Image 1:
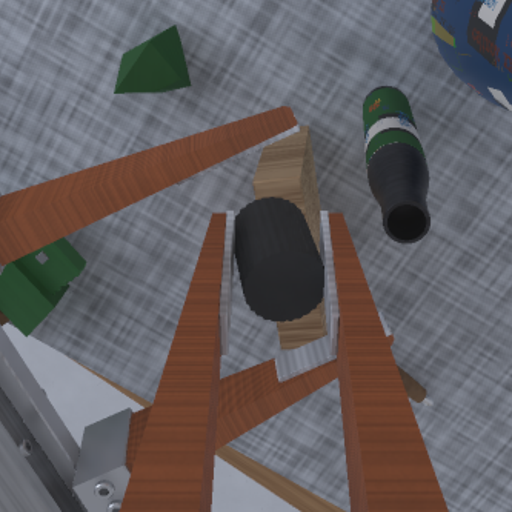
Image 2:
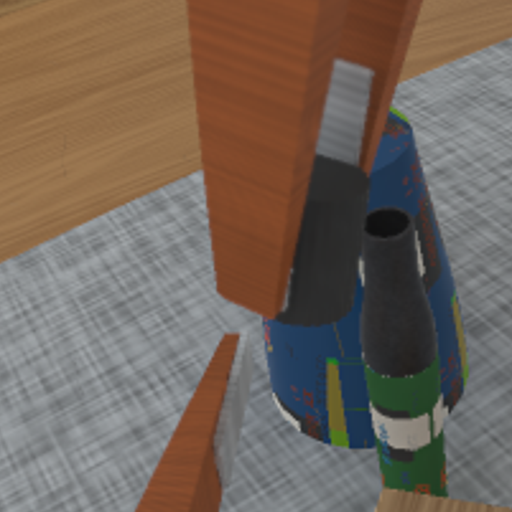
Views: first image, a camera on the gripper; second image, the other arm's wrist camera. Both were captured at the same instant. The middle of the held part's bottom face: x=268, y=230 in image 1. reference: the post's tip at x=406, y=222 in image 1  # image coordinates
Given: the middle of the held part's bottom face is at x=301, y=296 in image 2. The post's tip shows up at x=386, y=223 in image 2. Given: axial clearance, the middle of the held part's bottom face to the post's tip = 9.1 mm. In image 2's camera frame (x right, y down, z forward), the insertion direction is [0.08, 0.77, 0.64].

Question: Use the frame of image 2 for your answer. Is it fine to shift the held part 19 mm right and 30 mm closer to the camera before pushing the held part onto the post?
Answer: No. That move goes the wrong way. Tilt the held part's tail end 14° left and 9° closer to the camera, pivoting on its leading end. Shift the held part 19 mm right and 30 mm farther from the camera. Then push it straight on.
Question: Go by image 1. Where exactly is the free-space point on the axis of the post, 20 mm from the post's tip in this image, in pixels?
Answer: x=413, y=257
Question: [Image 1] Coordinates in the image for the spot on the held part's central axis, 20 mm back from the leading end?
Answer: x=282, y=276
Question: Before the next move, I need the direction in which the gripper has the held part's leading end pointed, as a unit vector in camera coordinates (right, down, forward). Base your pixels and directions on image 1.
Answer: [-0.16, -0.42, 0.90]
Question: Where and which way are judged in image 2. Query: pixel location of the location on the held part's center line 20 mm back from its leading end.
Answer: x=312, y=198
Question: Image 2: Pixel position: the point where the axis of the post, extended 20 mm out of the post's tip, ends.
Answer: x=377, y=144
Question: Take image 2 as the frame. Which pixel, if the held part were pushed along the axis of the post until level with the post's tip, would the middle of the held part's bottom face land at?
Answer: x=308, y=331
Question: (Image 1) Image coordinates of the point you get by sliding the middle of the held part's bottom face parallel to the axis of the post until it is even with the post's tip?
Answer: x=272, y=215
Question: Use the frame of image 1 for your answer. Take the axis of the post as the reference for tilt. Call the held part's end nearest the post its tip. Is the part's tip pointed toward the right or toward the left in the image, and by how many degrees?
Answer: Toward the left, 15°
